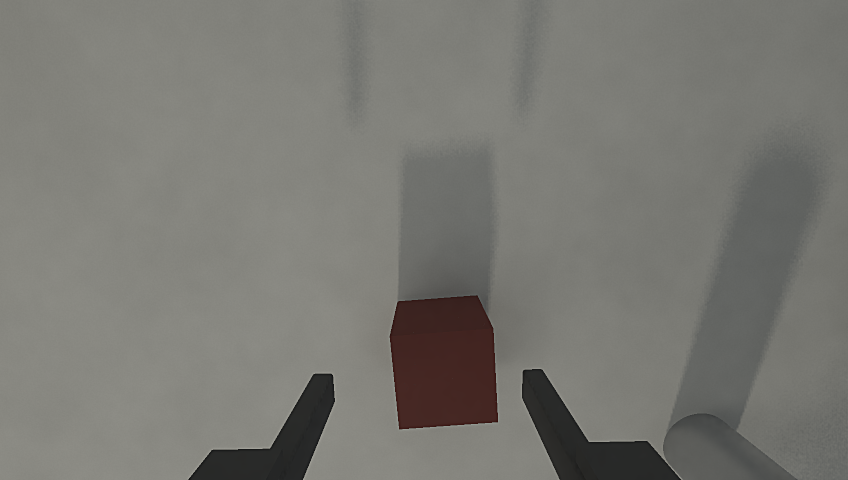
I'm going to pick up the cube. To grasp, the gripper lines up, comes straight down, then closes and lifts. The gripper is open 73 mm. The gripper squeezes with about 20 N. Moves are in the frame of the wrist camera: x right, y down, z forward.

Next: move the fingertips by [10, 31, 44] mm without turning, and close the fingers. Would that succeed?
No.

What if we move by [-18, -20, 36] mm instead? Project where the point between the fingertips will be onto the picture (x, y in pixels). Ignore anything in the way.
[391, 313]

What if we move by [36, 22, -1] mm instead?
[520, 441]

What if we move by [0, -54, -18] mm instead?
[428, 249]

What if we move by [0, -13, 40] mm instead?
[427, 327]
